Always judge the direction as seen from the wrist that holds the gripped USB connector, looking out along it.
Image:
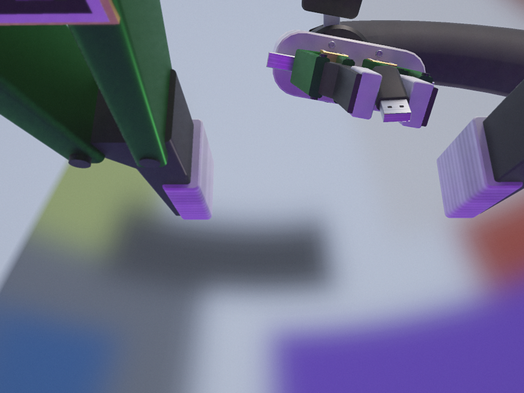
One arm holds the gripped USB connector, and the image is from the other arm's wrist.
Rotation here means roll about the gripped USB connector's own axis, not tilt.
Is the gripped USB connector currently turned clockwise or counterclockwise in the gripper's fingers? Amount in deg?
clockwise, 15 deg
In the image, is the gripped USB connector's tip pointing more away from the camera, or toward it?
toward
